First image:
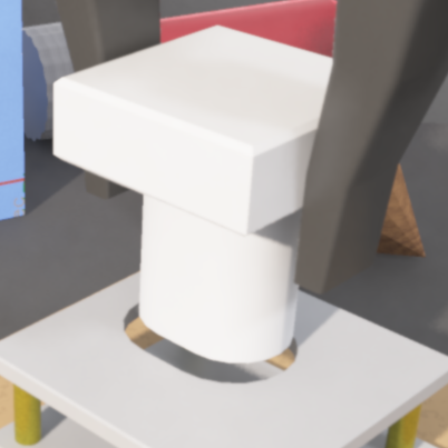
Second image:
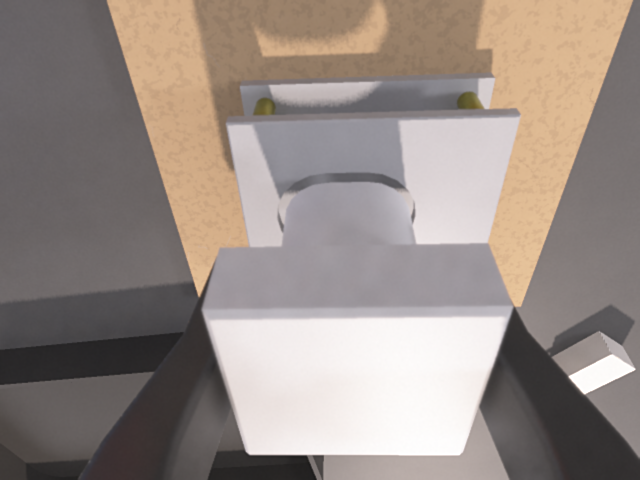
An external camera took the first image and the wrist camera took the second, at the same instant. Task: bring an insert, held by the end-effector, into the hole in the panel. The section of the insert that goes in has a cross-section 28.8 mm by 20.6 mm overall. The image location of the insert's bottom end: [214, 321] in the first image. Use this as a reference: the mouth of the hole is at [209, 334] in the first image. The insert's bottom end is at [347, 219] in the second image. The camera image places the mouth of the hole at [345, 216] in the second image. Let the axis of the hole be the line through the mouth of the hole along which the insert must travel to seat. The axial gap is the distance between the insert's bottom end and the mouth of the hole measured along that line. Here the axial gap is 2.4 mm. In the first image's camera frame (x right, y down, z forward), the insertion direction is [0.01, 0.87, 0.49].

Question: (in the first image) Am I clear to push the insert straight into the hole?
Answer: Yes. It's lined up and straight, so guide it straight in.
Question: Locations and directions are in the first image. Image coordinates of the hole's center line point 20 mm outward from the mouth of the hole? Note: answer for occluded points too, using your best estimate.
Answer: [215, 235]
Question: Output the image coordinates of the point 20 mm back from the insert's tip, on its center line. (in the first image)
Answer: [222, 221]
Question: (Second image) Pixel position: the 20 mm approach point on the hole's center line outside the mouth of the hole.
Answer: [348, 276]
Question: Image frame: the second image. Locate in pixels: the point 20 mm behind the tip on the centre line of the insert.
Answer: [349, 281]
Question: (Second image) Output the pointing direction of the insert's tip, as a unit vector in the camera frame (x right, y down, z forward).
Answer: [0.02, -0.65, 0.76]
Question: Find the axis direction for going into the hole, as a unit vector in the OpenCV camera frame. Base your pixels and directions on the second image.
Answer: [0.02, -0.65, 0.76]
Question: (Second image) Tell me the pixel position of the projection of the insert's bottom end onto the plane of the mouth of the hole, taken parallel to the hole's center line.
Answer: [346, 213]
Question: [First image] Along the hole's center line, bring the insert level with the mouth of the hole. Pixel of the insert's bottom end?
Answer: [213, 333]
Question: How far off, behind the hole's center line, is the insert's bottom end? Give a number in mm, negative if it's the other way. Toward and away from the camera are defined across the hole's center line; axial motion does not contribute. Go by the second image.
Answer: -1.1
